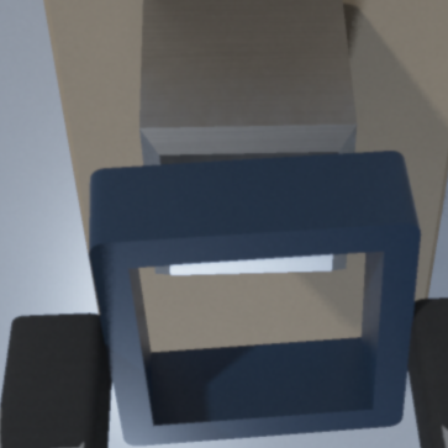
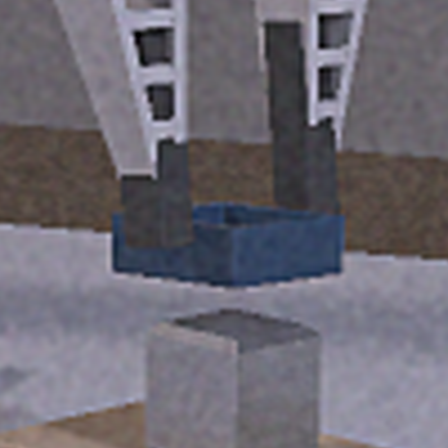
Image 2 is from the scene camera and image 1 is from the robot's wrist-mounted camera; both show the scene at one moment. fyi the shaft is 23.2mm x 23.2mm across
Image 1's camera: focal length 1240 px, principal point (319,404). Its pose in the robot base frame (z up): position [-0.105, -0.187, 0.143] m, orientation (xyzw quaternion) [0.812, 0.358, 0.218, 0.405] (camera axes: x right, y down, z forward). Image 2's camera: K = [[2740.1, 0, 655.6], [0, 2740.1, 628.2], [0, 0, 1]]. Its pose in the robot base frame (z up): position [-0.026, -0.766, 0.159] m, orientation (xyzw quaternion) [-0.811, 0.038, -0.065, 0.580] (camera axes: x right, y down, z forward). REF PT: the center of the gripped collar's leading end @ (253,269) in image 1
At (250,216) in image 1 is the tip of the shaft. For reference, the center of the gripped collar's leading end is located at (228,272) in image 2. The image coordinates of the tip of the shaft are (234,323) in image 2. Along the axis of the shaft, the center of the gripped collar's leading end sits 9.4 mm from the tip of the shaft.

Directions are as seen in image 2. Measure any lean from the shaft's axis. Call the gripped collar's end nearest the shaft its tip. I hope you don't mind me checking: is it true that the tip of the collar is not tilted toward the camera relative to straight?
No
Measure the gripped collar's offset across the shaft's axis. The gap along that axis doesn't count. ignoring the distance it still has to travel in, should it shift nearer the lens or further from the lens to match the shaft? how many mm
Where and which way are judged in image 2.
nearer the lens, 1.0 mm
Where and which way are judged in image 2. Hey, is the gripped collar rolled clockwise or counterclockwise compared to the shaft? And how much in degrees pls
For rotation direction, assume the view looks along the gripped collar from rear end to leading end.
Counterclockwise, 1 degree
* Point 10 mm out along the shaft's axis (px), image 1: (253,283)
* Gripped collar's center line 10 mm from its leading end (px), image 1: (260,338)
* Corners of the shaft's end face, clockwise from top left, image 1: (159,154), (339,151), (331,270), (170,274)
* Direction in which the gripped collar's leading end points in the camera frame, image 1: [-0.10, -0.78, 0.62]
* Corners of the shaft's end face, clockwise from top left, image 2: (160,322), (231,308), (306,325), (236,340)
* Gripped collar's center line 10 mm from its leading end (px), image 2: (228,219)
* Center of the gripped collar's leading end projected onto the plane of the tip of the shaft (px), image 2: (228,322)
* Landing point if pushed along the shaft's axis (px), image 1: (250,206)
